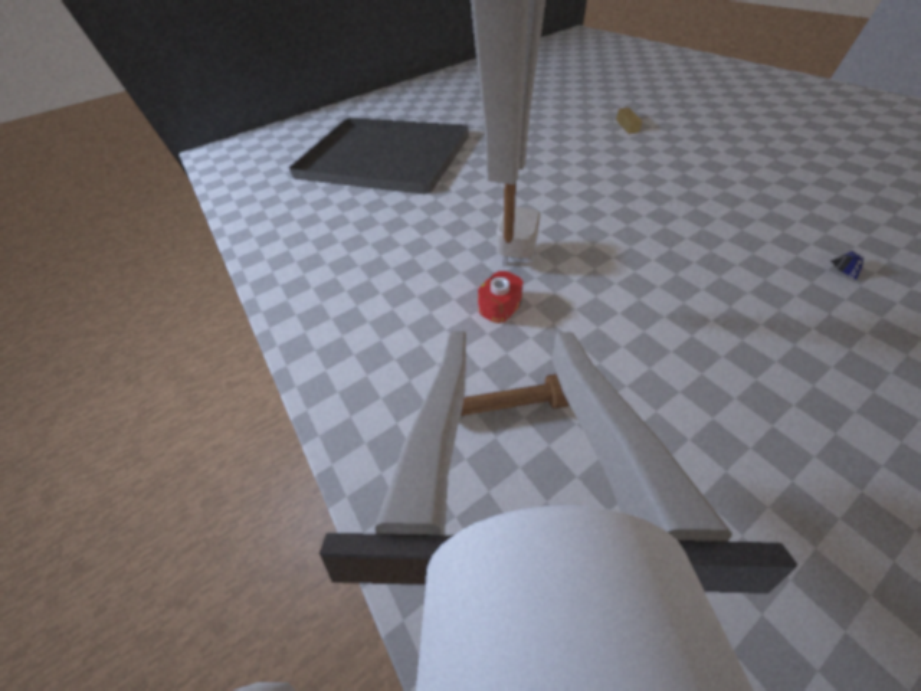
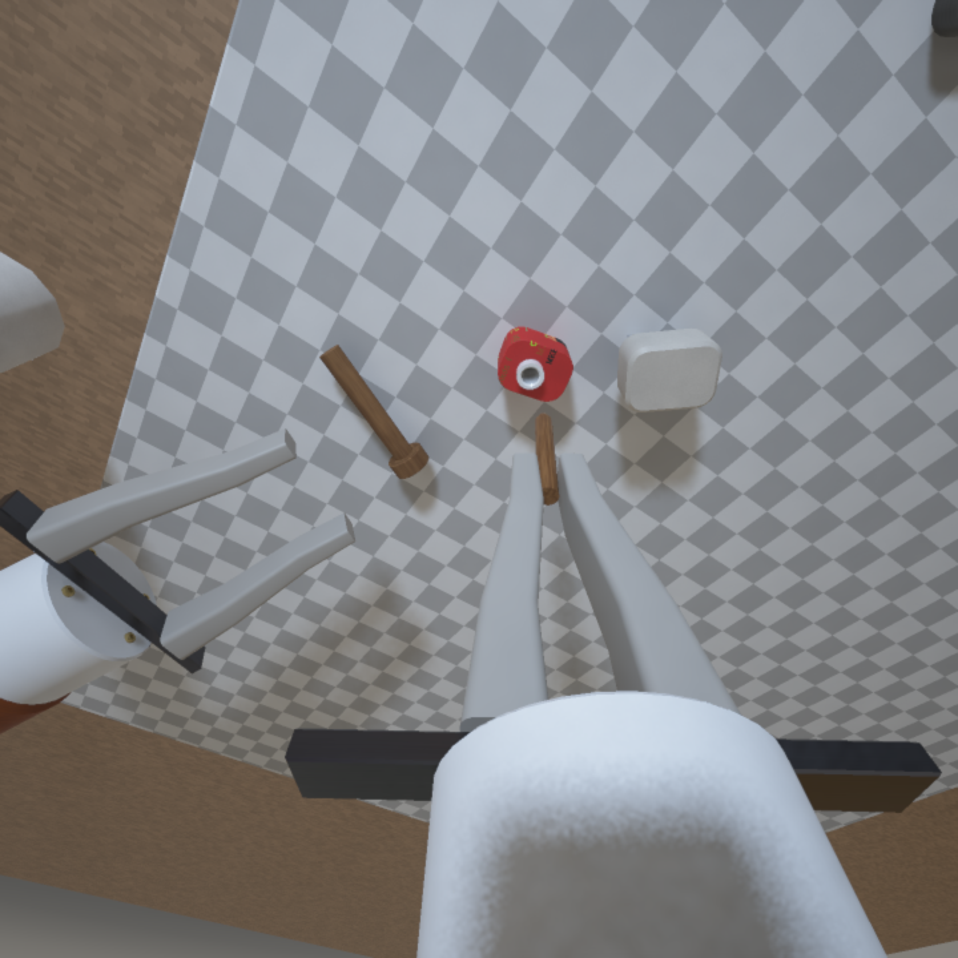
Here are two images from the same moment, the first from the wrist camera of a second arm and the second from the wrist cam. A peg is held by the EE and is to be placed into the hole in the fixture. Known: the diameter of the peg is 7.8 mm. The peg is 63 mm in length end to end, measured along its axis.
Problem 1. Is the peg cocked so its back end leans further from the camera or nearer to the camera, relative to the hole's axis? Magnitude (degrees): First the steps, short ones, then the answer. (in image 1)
Tip at (508, 241)
30 mm back along its center line: (509, 204)
If it were straight, that would be at (510, 203)
The difference has a component of 1.2 px nearer to the camera
At about 0.86 px/mm, that's 1.2 / 0.86 = 1.4 mm
Its back end leans asin(1.4 / 30) = 3° that way, so its tip points further from the camera
So: Nearer, 3°
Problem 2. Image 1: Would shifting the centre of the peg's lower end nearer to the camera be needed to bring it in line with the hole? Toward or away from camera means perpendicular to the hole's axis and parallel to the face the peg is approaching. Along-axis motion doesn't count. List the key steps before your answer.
Image 1: tip at (508, 241), hole at (499, 283)
Image 2: tip at (543, 417), hole at (530, 376)
Let g be the gap along the axis, d the offset away from image 1's camera, and s the offset to the right in image 1
s ≈ 5.4 mm
In image 1 it looks 30.3 mm out along the axis: 0.73 g + 0.69 d - 0.01 s = 30.3
In image 2 it looks 3.1 mm across the axis (right is positive): 1.0 d + 0.07 s = 3.1
Solving: g = 39.0 mm, d = 2.7 mm
So: Yes
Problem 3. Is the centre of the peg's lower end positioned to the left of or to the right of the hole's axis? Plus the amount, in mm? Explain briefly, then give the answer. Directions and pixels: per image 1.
Tip at (508, 241), hole at (499, 283)
Gap along the axis ≈ 39.3 mm
Pushed straight in, it lands at (506, 281)
Its miss has a component of 6.6 px to the right
Scale that way ≈ 1.22 px/mm
Offset = 6.6 / 1.22 = 5.4 mm
So: Right, 5.4 mm
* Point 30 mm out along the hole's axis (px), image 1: (500, 254)
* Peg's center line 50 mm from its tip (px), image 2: (546, 476)
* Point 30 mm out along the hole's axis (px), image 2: (533, 400)
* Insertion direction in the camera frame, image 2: [0.04, -0.55, 0.83]
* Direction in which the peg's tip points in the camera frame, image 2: [0.08, -0.55, 0.83]
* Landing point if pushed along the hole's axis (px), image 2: (537, 384)
